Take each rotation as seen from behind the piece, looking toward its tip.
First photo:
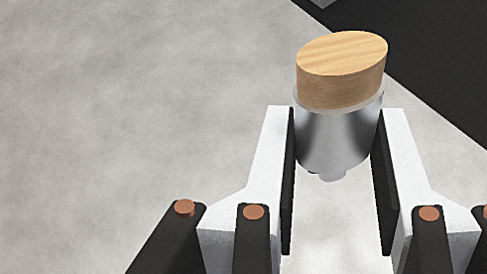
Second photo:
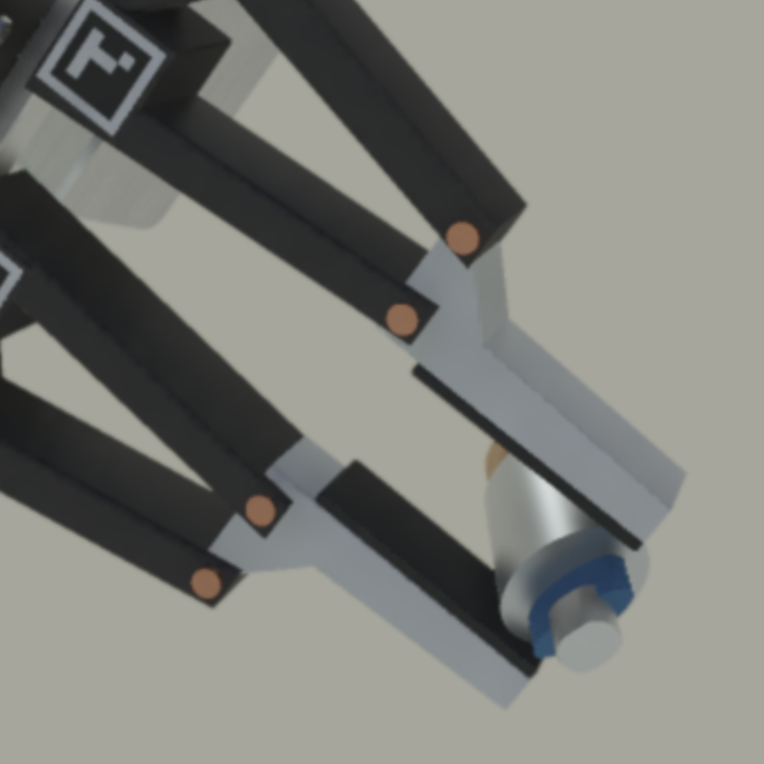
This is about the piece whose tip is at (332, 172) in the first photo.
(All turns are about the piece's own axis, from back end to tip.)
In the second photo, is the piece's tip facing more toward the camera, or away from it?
toward

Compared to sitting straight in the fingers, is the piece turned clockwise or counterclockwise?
counterclockwise

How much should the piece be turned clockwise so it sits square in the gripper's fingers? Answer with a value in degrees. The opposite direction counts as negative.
18
